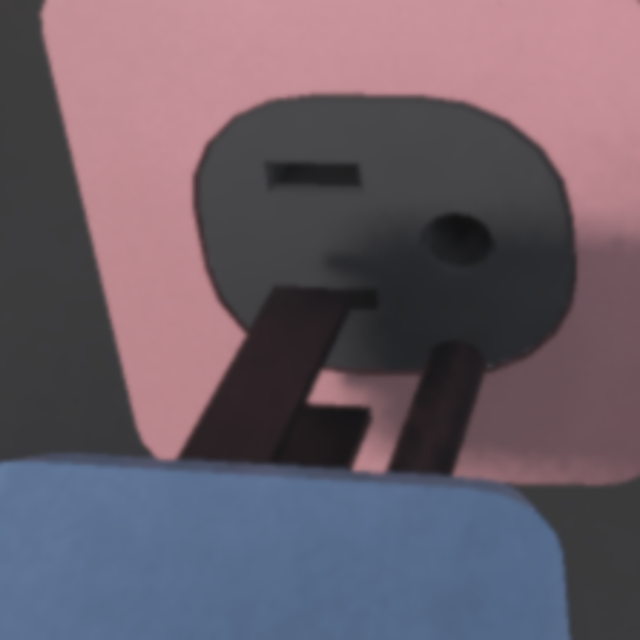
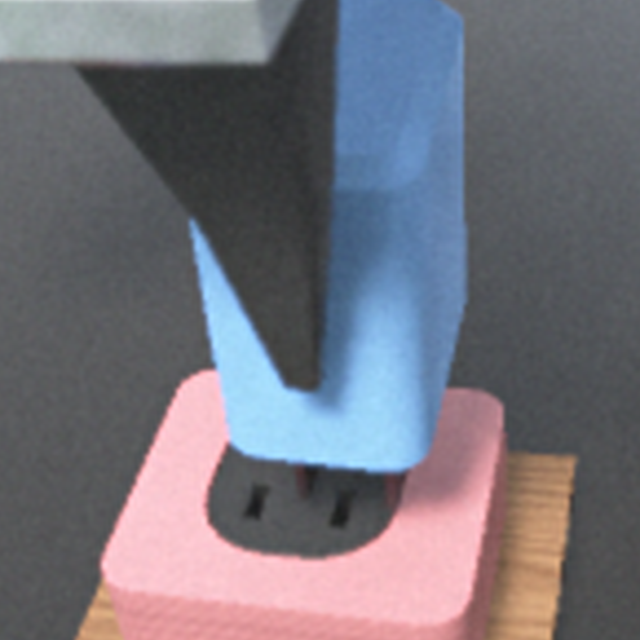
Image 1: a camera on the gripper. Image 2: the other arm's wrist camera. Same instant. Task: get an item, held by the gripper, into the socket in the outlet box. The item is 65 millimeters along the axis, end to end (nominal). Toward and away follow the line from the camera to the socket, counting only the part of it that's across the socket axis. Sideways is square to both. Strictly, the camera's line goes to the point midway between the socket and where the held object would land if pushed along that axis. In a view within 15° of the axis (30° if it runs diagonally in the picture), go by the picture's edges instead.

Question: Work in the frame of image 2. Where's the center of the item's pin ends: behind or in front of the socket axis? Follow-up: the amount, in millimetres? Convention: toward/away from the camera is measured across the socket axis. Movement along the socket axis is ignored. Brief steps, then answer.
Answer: Image 2: leading end at [359, 464], socket at [307, 478]
Image 1: leading end at [388, 353], socket at [386, 242]
Let g be the gap along the axis, d the offset away from image 2's camera, and s the offset to the right in image 2
s ≈ 7.8 mm
In image 2 it looks 1.0 mm out along the axis: 0.71 g + 0.7 d - 0.02 s = 1.0
In image 1 it looks 7.6 mm out along the axis: 0.71 g - 0.47 d + 0.53 s = 7.6
Solving: g = 3.6 mm, d = -2.0 mm
Final answer: In front, 2.0 mm
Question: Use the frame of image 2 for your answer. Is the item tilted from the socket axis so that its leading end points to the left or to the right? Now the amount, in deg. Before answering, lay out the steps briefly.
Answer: Leading end at [359, 464]
50 mm back along its center line: [335, 175]
If it were straight, that would be at [327, 164]
The difference has a component of 6.3 px to the right
At about 8.45 px/mm, that's 6.3 / 8.45 = 0.7 mm
Its back end leans asin(0.7 / 50) = 1° that way, so its leading end points to the left
Final answer: Left, 1 deg
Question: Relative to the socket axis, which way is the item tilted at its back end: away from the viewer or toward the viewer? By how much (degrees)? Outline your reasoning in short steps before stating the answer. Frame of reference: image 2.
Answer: Leading end at [359, 464]
50 mm back along its center line: [335, 175]
If it were straight, that would be at [327, 164]
The difference has a component of 11.3 px toward the viewer
At about 4.55 px/mm, that's 11.3 / 4.55 = 2.5 mm
Its back end leans asin(2.5 / 50) = 3° that way, so its leading end points away from the viewer
Final answer: Toward, 3 deg
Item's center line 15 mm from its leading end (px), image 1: [312, 537]
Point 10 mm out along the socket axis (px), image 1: [344, 341]
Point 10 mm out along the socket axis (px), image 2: [300, 428]
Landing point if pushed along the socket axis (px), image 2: [361, 481]
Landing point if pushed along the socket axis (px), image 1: [401, 319]
